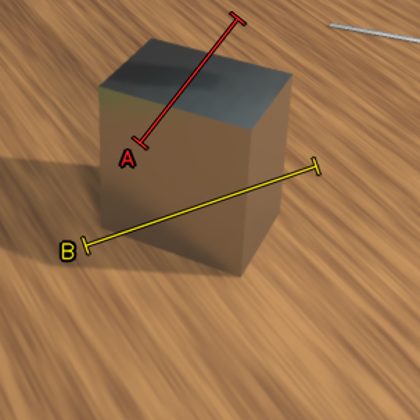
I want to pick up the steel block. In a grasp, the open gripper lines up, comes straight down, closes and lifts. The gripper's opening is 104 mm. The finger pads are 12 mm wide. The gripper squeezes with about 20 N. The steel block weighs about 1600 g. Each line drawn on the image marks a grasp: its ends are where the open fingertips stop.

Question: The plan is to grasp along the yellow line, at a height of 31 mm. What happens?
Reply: It slips out as the fingers close.
